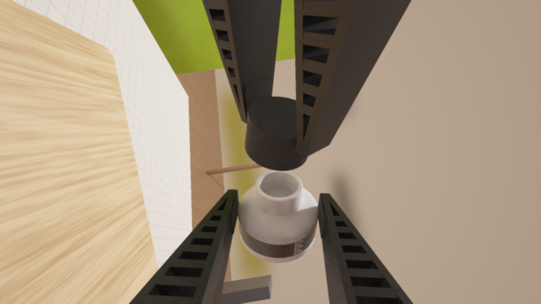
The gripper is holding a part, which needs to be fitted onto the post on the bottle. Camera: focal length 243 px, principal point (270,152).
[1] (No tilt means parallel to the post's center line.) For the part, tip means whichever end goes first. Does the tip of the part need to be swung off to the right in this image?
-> Yes.

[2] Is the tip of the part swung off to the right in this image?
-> No.

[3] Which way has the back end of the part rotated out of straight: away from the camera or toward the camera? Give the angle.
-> Toward the camera, 10°

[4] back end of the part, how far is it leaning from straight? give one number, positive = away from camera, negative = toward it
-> -10°

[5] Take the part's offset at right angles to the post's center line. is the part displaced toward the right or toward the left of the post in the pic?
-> toward the left

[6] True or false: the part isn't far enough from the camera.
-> True
